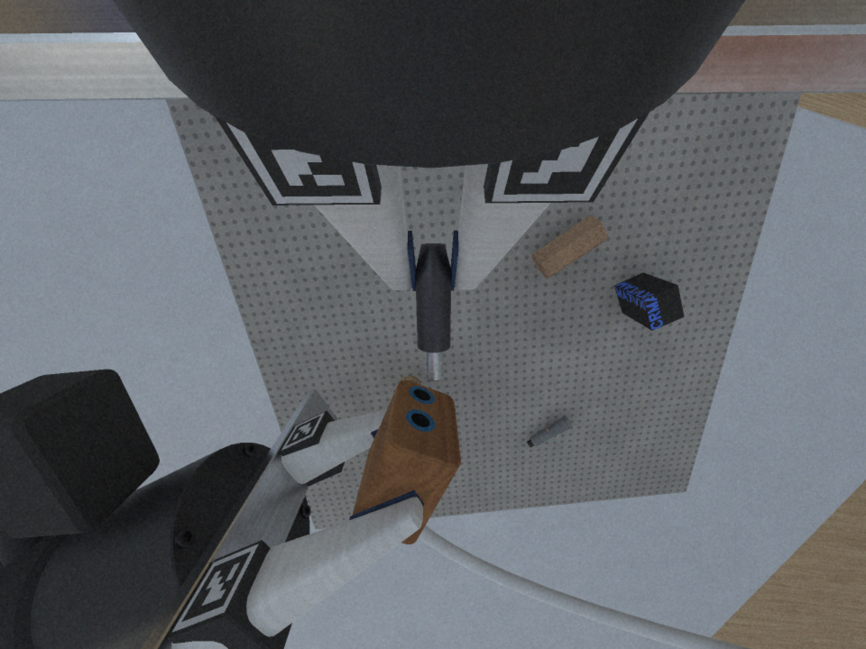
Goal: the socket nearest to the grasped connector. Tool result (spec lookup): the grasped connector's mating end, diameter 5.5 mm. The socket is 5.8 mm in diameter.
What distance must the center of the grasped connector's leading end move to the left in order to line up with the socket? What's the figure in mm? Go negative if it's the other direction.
1

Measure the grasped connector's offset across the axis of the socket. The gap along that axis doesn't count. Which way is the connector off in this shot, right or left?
It's off to the right.

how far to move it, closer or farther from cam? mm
farther, 3 mm

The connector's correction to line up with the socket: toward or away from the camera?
Away

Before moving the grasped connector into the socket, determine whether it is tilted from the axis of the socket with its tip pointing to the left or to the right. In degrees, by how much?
Right, 22.7 degrees

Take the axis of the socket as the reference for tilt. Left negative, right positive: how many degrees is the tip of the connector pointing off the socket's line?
22.7°

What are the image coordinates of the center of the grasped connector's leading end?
(434,378)

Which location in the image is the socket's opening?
(422,394)

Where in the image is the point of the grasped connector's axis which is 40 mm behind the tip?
(433,245)

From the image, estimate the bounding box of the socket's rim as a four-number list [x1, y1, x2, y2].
[413, 389, 430, 400]

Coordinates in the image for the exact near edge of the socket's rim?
(419,399)

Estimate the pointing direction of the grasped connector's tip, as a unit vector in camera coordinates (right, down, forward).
[0.01, 0.94, 0.35]

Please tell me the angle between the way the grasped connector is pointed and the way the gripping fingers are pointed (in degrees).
47.0 degrees

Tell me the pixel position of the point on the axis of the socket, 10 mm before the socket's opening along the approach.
(433,369)

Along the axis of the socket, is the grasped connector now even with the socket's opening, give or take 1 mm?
No

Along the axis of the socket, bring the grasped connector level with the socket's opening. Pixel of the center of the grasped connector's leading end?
(423,400)

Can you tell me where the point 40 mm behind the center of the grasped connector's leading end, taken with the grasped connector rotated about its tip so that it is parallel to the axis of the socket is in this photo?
(492,257)
